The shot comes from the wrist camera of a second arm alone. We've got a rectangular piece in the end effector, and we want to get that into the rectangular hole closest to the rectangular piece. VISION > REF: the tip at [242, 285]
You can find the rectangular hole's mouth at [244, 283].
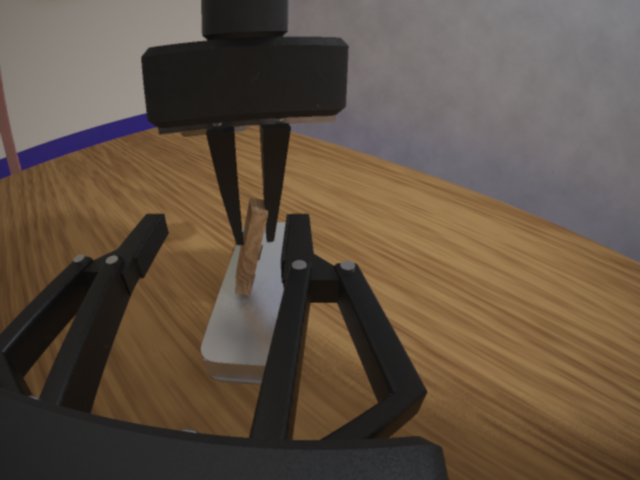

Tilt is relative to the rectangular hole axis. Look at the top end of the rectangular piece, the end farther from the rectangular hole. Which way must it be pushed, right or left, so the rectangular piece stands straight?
Left
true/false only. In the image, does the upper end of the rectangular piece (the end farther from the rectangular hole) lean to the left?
false
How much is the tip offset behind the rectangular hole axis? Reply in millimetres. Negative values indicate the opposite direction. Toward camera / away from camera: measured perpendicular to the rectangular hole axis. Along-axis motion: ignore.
-8.8
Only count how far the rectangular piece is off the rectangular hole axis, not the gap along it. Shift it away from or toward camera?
Away
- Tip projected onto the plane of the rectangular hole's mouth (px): [243, 290]
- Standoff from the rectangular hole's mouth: 5.1 mm
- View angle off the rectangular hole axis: 52°
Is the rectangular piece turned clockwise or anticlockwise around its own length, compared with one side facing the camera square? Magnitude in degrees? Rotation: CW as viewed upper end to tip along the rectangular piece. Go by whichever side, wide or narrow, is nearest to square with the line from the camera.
Anticlockwise, 10°
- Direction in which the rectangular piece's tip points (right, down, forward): [-0.26, 0.86, 0.44]
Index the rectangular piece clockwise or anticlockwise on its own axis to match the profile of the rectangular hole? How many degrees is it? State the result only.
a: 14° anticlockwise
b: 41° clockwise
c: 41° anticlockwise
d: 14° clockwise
d
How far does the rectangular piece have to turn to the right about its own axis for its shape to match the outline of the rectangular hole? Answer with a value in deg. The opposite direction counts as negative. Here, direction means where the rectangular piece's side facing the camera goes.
-14
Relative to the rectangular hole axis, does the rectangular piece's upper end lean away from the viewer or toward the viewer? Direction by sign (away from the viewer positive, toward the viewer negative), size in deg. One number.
2
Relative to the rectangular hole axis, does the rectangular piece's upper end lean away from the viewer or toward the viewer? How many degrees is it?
Away, 2°
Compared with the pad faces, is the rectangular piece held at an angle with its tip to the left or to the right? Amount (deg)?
Left, 15°
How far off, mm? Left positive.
1.9 mm
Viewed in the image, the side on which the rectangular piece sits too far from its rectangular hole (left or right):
Left
